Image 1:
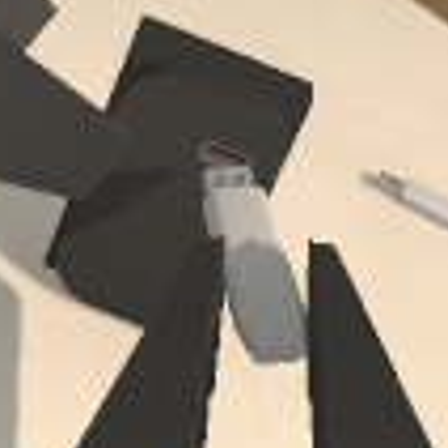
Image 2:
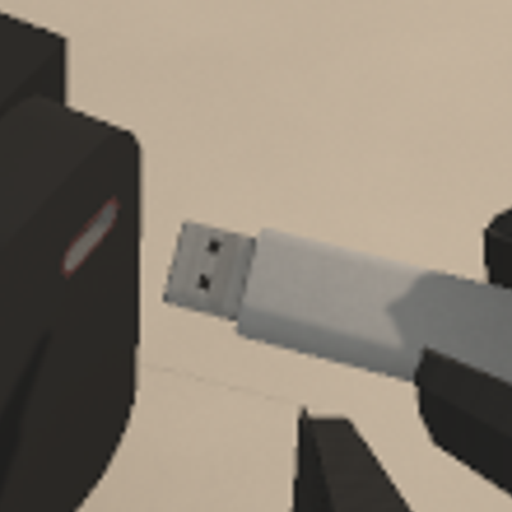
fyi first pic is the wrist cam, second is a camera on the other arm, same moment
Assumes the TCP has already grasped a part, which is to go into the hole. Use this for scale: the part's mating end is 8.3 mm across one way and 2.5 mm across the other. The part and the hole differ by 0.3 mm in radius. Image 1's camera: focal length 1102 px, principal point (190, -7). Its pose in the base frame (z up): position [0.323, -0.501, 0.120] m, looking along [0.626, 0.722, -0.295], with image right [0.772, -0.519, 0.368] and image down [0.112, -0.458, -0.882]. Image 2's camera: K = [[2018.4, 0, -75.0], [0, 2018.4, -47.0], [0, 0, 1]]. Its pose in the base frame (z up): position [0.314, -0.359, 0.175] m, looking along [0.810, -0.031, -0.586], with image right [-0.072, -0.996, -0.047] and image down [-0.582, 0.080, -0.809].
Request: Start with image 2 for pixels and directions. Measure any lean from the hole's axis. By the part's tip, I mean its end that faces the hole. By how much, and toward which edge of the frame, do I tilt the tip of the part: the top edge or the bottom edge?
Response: 9° toward the top edge
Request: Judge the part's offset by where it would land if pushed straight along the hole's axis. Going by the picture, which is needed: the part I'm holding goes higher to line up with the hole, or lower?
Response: lower
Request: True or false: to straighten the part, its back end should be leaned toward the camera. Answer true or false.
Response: true
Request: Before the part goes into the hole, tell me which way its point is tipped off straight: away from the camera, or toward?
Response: Toward
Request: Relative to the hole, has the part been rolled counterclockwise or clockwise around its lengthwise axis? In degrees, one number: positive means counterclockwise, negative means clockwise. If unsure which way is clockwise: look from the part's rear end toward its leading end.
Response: 21
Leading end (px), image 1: (226, 172)
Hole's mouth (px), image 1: (225, 158)
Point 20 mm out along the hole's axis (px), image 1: (218, 213)
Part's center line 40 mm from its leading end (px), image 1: (280, 352)
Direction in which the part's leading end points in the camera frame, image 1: [-0.15, -0.46, 0.87]
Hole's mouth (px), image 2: (90, 236)
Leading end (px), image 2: (173, 260)
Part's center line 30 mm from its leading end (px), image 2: (502, 346)
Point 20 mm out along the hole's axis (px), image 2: (280, 319)
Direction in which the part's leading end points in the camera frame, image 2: [-0.95, -0.22, 0.22]
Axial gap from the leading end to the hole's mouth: 9.0 mm
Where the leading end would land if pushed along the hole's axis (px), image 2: (89, 224)
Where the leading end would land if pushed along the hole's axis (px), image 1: (228, 150)
